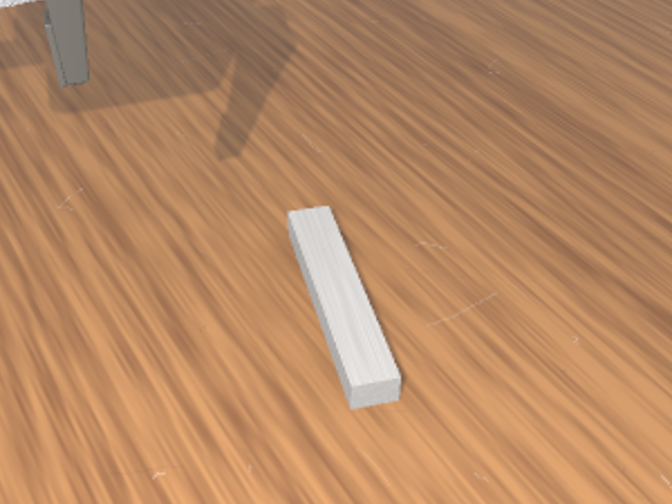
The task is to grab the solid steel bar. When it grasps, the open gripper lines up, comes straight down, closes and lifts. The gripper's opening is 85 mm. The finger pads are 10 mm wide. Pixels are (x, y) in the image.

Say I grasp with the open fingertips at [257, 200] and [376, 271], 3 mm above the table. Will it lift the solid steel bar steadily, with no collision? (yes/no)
no
